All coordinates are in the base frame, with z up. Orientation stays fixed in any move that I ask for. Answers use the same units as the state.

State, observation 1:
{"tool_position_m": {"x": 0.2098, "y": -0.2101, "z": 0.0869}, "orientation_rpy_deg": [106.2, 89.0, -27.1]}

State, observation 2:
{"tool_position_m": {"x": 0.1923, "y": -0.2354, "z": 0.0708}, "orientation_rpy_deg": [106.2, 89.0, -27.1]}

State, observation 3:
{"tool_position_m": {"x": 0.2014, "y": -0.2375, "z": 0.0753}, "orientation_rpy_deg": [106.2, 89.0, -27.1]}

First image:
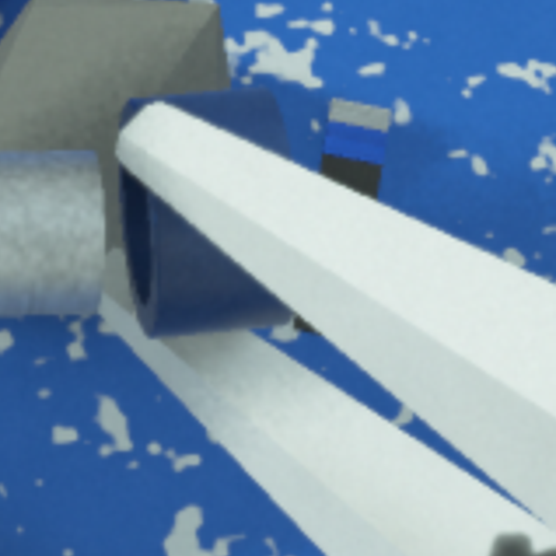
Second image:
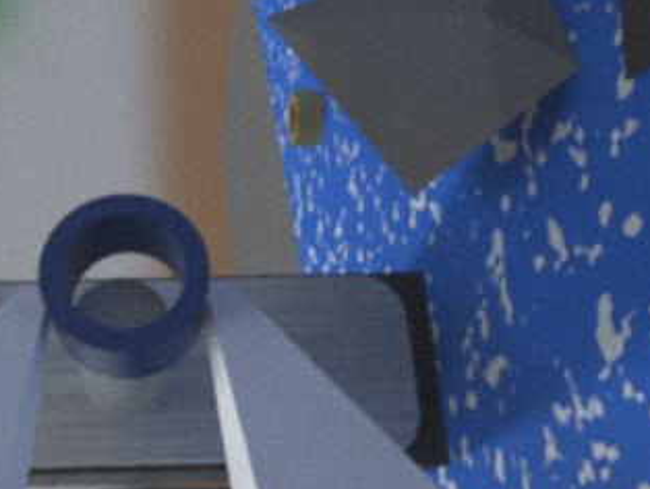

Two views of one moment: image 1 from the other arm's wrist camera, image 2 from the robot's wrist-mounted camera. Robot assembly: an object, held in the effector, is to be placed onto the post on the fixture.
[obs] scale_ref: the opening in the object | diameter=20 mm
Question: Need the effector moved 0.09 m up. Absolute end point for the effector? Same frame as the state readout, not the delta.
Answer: {"x": 0.2014, "y": -0.2375, "z": 0.1653}
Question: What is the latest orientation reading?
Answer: [106.2, 89.0, -27.1]
